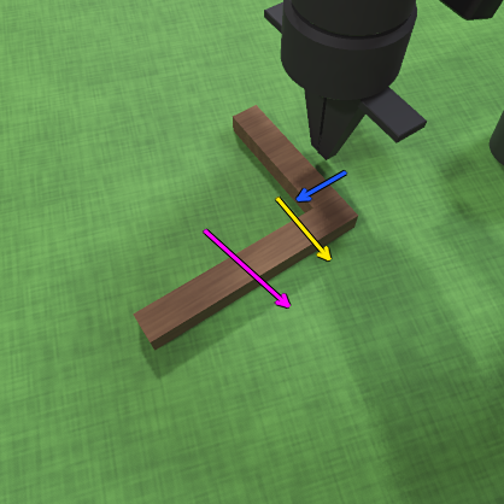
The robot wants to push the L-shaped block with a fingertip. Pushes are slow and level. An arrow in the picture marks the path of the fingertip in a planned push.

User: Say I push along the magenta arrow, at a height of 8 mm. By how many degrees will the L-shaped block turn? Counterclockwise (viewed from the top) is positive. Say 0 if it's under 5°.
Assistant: 28
